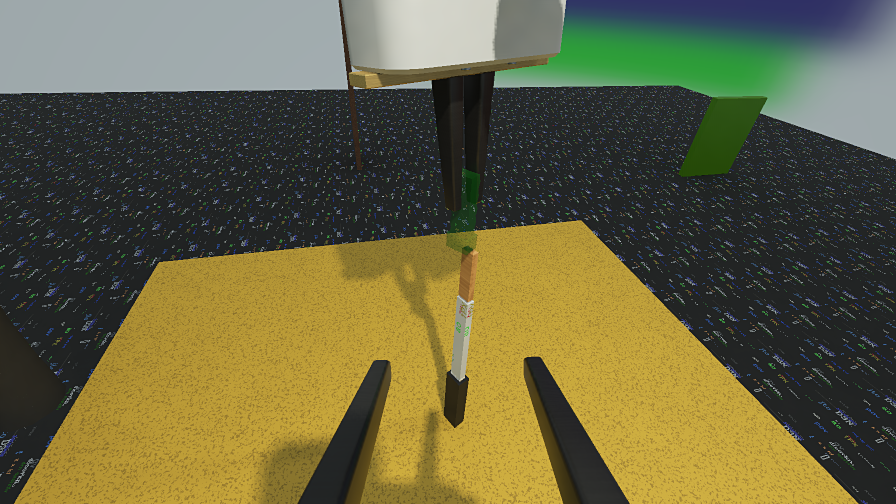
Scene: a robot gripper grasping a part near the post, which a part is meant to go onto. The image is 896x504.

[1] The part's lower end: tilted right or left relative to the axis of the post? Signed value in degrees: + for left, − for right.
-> 0.0

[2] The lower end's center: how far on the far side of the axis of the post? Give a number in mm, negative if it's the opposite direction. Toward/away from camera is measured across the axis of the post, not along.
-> -1

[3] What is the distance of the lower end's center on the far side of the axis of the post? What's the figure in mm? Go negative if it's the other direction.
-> -1

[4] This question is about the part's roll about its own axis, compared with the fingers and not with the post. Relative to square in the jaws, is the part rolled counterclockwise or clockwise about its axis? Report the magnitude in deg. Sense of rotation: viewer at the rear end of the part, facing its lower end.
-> Counterclockwise, 13.1 deg

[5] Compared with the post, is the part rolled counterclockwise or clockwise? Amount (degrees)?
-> Counterclockwise, 13.1 deg

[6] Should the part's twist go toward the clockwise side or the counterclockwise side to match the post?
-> clockwise

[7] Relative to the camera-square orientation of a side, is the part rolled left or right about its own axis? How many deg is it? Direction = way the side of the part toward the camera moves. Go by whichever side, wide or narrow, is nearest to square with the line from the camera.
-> Left, 32.5 deg

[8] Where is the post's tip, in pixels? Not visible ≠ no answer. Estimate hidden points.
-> [470, 248]

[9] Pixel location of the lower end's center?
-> [461, 246]

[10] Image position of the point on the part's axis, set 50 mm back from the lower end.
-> [465, 185]

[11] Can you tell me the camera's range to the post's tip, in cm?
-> 27.4 cm

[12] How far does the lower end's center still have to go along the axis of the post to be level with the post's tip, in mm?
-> 2 mm

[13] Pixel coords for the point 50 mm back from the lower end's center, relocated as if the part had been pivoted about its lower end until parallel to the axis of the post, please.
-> [465, 185]

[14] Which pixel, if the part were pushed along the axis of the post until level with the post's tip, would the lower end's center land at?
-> [460, 248]
